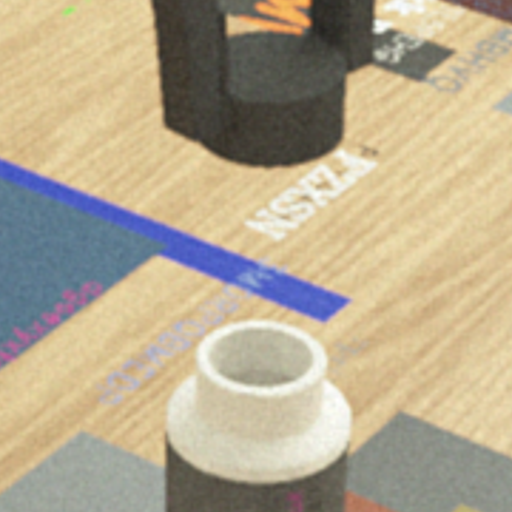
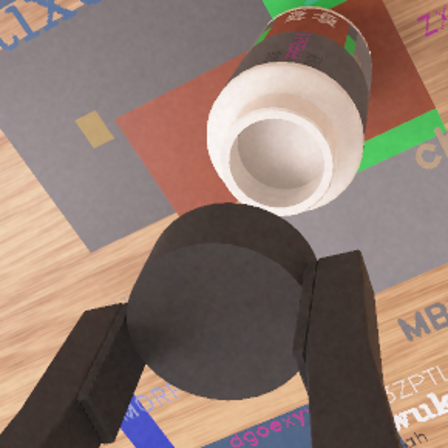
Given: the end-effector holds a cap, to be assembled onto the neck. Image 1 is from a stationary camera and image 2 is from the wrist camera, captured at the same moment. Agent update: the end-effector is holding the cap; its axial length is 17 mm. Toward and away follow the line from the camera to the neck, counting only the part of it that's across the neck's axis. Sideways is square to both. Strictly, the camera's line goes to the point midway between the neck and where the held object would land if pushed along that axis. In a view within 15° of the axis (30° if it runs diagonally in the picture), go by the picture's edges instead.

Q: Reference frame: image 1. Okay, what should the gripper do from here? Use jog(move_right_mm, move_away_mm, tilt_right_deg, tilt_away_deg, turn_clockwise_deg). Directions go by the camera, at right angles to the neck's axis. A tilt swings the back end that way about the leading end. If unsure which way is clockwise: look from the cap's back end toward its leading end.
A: jog(0.2, 0.0, 2, -1, 0)
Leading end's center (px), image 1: (269, 130)
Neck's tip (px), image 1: (260, 356)
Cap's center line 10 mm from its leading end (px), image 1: (269, 91)
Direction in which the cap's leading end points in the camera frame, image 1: [-0.01, 0.81, 0.59]
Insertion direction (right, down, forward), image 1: [-0.03, 0.80, 0.60]
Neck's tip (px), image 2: (276, 164)
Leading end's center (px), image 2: (235, 279)
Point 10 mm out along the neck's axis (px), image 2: (271, 178)
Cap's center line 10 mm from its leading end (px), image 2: (227, 306)
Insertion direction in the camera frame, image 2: [0.02, -0.42, 0.91]
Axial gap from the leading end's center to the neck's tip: 62.6 mm
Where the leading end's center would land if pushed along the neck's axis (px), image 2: (277, 164)
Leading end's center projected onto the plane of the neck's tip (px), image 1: (260, 357)
